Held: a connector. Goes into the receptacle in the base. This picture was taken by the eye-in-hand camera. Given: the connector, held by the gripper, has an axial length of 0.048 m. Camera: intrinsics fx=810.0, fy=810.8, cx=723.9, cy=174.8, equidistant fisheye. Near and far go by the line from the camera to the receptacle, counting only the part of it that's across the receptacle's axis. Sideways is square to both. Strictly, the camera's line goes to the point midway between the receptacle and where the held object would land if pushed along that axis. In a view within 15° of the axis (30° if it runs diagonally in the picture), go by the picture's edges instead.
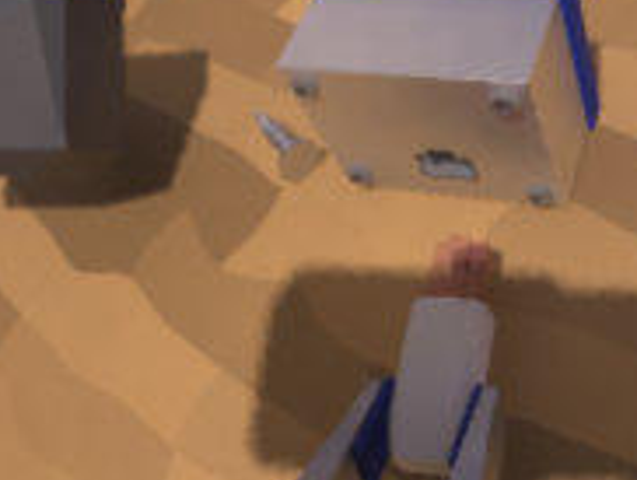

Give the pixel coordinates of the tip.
(466, 249)

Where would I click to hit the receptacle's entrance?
(447, 167)

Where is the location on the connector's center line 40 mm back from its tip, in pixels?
(433, 425)

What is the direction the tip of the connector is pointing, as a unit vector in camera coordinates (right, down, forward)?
[0.00, -0.79, 0.62]

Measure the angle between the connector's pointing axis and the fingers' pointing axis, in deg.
25°

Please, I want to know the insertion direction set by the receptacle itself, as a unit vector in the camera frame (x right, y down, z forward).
[0.12, -0.83, 0.54]

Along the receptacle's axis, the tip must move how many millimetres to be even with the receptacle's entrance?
17.7 mm

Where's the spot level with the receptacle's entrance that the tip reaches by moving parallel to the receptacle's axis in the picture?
(488, 180)

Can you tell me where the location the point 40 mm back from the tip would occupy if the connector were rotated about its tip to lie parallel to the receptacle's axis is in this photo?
(417, 428)

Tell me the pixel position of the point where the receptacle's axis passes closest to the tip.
(423, 236)

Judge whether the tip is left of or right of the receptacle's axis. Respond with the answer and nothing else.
Right

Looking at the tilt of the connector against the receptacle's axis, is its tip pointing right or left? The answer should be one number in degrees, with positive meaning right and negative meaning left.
-4

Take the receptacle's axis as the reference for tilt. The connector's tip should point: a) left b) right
b

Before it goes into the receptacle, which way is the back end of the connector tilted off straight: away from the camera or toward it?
The back end is tilted 8° toward the camera.

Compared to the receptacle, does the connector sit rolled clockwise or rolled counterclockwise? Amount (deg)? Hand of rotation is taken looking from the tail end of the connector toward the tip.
Hard to tell from this view: somewhere between 23° clockwise and 8° counterclockwise. A closer look or another angle would help.

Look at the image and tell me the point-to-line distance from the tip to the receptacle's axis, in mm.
9.7 mm
